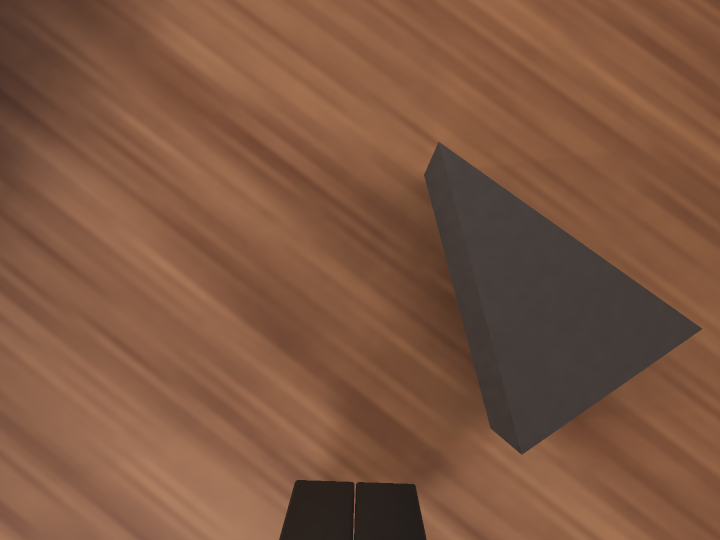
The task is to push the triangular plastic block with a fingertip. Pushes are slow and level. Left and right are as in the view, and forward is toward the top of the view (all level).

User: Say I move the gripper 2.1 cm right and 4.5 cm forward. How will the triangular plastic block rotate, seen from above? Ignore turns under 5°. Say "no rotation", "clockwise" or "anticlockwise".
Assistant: clockwise

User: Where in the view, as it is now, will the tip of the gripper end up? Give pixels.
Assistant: (472, 247)

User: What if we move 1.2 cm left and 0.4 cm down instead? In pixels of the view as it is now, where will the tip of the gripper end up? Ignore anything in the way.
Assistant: (283, 506)
